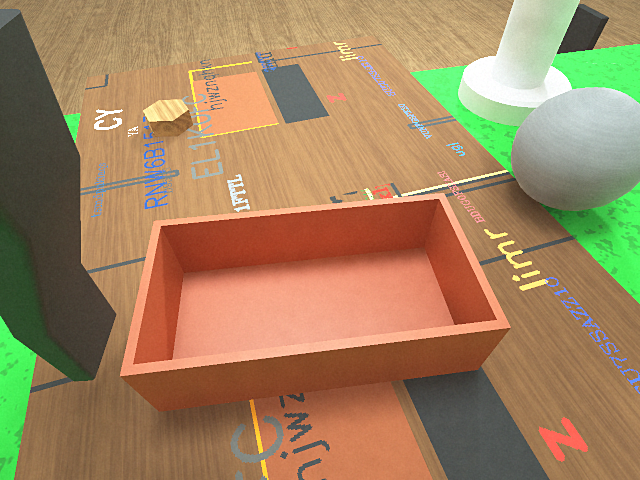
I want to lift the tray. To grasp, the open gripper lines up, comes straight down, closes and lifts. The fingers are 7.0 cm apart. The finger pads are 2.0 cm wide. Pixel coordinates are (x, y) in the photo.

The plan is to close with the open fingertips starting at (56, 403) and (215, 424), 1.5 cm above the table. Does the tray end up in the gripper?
No.
